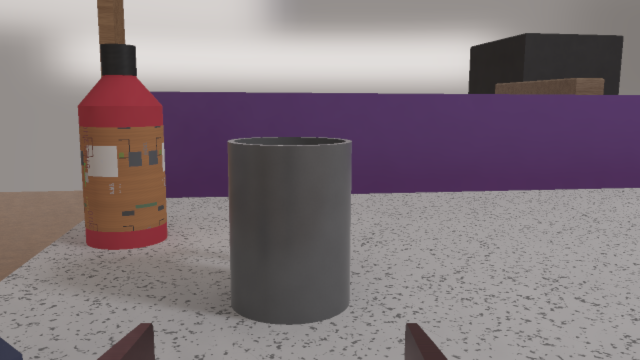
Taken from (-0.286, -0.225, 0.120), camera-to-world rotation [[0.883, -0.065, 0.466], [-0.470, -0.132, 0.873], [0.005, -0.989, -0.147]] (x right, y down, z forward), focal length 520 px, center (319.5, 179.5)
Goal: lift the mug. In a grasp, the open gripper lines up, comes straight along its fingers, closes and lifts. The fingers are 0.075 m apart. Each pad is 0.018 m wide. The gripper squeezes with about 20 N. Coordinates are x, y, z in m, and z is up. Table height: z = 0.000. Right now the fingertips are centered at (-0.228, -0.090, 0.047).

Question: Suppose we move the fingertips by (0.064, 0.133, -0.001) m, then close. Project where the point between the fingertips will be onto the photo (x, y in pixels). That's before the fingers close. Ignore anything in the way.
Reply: (288, 232)

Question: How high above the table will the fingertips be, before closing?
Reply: 0.046 m

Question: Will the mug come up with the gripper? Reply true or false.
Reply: true
